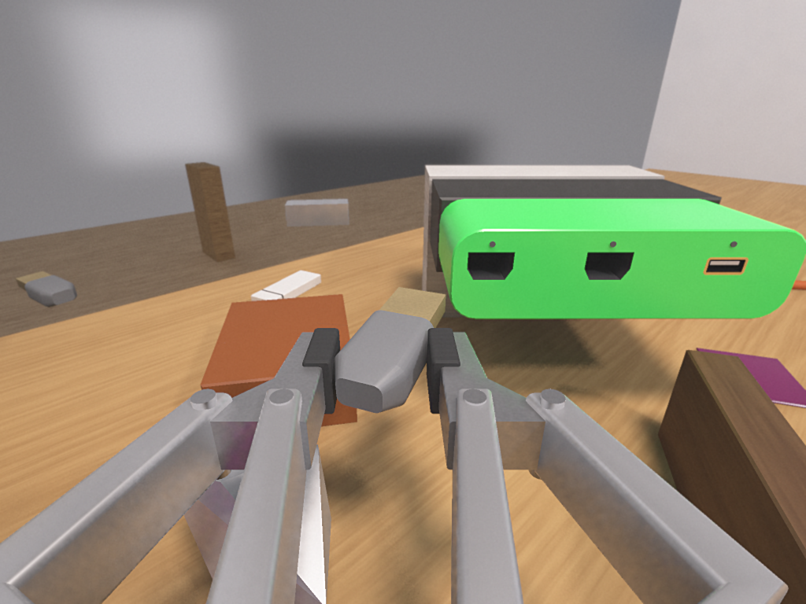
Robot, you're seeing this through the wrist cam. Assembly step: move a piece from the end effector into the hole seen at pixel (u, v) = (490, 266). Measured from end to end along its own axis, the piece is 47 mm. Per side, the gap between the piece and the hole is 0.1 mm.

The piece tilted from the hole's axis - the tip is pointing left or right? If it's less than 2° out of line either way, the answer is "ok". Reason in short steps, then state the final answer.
Tip at (421, 304)
30 mm back along its center line: (386, 355)
If it were straight, that would be at (427, 356)
The difference has a component of 40.1 px left
At about 3.85 px/mm, that's 40.1 / 3.85 = 10.4 mm
Its back end leans asin(10.4 / 30) = 20° that way, so its tip points right
So: right
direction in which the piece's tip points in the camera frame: [0.35, -0.43, 0.83]
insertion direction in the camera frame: [0.00, -0.42, 0.91]
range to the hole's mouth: 14.7 cm
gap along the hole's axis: 13.0 mm
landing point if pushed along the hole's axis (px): (419, 287)
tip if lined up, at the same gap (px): (498, 281)
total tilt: 21°
